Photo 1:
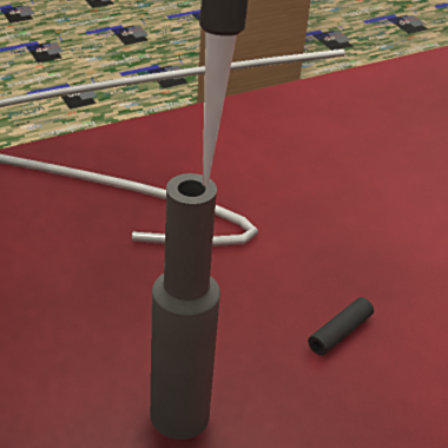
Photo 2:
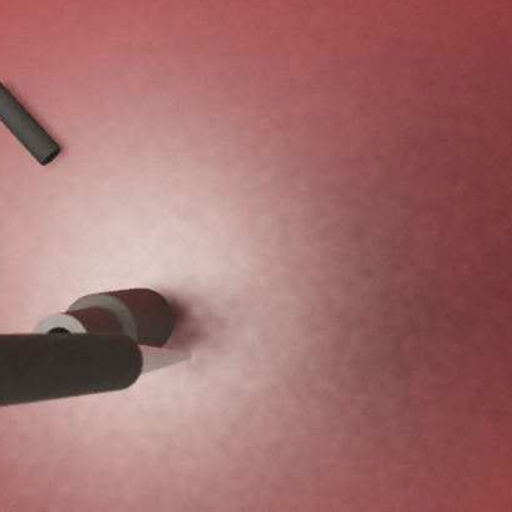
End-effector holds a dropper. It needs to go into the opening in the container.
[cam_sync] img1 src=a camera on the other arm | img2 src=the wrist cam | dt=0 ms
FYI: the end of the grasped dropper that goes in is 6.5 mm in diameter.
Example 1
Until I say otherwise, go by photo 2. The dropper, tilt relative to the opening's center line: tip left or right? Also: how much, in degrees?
10.7 degrees right
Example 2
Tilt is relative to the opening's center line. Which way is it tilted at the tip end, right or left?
right
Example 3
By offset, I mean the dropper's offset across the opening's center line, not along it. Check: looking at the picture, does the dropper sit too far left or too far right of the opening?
Too far right
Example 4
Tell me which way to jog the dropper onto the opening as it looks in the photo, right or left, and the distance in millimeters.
Left, 33.4 millimeters
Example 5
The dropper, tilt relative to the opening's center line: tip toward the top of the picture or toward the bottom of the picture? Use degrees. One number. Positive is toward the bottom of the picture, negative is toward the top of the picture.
3.2
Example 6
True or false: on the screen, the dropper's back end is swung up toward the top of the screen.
True
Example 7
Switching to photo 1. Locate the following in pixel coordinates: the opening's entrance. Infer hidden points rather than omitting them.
[191, 188]
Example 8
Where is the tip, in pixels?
[205, 184]
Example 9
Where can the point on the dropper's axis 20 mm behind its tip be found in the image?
[214, 101]
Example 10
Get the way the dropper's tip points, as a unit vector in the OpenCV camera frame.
[-0.05, 0.88, 0.48]
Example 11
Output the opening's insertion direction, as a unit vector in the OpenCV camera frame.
[0.00, 0.77, 0.63]
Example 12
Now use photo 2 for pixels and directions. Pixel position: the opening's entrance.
[59, 344]
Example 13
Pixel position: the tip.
[188, 356]
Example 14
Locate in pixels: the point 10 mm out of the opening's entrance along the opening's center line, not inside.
[47, 348]
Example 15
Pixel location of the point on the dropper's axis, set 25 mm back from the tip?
[142, 359]
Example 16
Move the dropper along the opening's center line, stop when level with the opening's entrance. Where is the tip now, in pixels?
[205, 345]
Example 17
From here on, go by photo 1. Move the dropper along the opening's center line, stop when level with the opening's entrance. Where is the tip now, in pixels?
[199, 269]
